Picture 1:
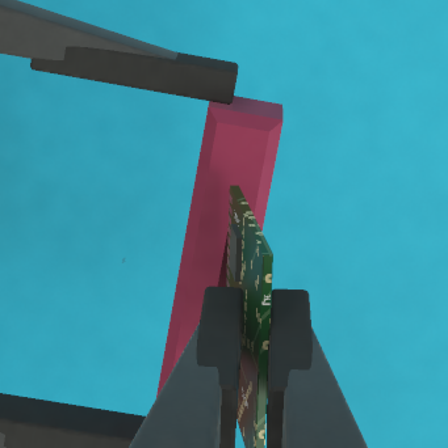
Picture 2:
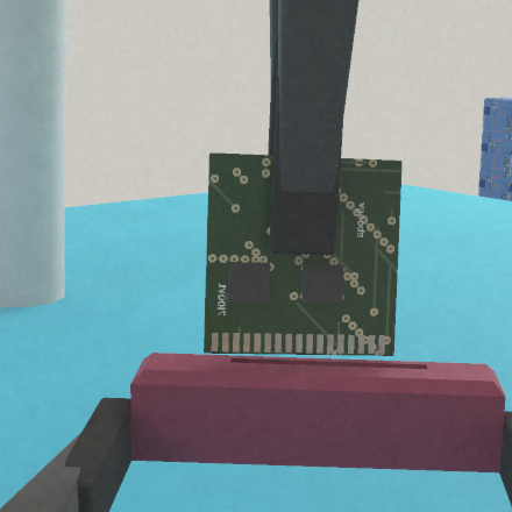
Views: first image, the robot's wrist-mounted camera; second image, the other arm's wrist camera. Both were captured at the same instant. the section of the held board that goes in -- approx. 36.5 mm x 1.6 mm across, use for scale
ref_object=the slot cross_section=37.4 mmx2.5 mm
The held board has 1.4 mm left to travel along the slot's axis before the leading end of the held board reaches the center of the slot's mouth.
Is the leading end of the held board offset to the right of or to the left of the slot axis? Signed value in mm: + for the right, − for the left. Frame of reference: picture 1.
1.3

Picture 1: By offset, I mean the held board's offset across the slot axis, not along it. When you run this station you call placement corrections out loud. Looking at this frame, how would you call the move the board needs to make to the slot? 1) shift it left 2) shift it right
1

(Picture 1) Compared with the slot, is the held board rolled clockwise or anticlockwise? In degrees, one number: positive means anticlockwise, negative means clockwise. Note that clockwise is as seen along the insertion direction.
8

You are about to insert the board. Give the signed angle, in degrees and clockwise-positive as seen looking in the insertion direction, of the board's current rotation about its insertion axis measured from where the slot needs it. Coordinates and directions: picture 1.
-8°

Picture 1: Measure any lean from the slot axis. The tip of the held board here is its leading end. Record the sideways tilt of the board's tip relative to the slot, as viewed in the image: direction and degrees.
Left, 10°

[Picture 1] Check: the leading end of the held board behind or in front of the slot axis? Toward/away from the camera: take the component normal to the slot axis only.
in front

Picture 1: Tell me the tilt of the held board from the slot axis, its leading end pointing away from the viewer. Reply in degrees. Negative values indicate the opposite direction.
-1

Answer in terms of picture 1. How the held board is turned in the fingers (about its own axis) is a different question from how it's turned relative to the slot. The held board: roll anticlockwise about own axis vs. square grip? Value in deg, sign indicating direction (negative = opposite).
0

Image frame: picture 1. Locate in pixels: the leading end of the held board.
(230, 280)

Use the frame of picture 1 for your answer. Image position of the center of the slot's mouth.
(220, 305)

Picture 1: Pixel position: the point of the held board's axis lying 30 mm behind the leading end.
(255, 347)

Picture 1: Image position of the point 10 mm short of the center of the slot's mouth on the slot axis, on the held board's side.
(218, 325)

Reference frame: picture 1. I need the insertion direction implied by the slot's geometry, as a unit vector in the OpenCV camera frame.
[-0.02, -0.18, 0.98]

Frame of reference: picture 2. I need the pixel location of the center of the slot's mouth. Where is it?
(329, 363)

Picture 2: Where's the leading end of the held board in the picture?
(299, 354)

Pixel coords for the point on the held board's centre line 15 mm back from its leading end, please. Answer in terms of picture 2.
(302, 276)

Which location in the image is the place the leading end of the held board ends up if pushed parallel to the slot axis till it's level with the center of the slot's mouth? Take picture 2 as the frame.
(299, 361)

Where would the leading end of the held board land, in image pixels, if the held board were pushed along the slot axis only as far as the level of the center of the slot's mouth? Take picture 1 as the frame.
(230, 277)

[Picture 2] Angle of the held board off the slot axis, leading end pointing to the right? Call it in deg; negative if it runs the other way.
0
